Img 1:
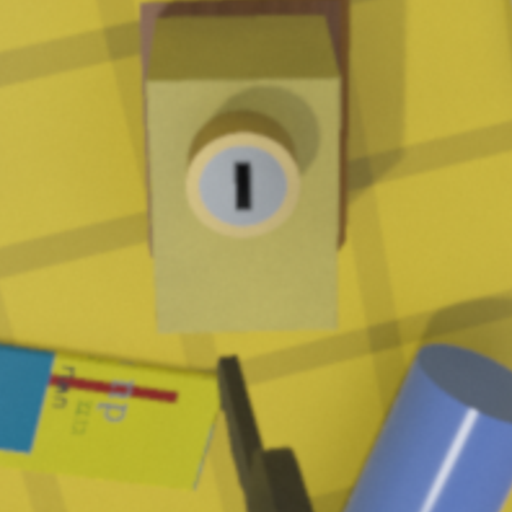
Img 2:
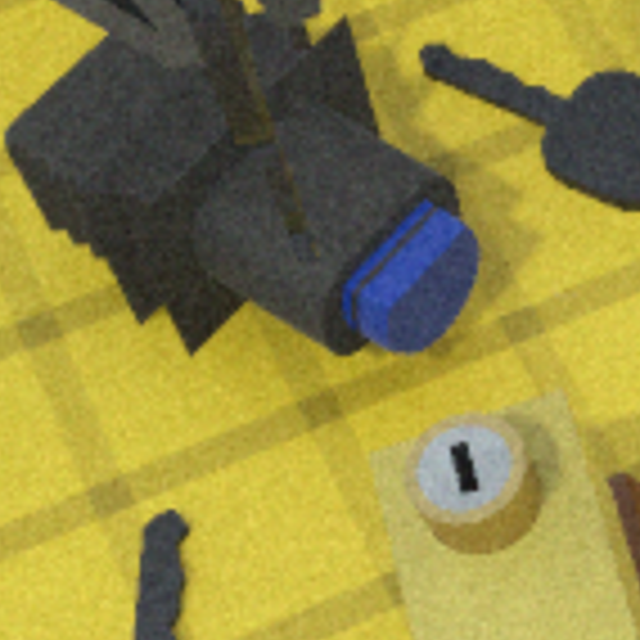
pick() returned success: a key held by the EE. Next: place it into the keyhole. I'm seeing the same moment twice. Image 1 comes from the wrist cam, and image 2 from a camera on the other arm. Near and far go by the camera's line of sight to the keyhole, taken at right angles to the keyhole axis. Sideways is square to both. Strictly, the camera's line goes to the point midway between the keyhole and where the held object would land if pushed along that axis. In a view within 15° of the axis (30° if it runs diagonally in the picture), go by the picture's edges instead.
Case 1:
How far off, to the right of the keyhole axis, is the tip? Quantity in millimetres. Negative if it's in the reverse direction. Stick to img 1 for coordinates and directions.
-3.0
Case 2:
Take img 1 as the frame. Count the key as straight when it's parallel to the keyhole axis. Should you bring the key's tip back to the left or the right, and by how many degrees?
The right, 7°
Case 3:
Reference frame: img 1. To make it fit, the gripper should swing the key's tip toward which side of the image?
Right
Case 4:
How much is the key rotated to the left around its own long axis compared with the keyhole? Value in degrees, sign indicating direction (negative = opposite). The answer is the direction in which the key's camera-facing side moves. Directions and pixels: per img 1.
0
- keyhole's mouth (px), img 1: (243, 186)
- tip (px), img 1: (225, 372)
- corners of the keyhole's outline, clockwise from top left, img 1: (234, 161), (251, 161), (252, 210), (235, 210)
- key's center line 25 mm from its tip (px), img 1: (257, 495)
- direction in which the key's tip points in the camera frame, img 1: [-0.18, -0.33, 0.93]
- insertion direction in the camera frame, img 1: [-0.05, -0.35, 0.94]
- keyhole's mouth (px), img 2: (464, 467)
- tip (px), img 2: (308, 255)
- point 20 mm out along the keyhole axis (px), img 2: (423, 399)
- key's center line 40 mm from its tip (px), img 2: (218, 14)
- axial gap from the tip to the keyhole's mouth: 56.3 mm
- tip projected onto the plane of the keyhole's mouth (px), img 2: (444, 472)
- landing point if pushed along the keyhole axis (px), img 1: (224, 184)
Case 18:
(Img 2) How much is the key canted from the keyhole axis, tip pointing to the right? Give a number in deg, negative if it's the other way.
-7
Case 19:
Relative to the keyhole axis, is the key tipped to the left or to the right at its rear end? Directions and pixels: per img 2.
right
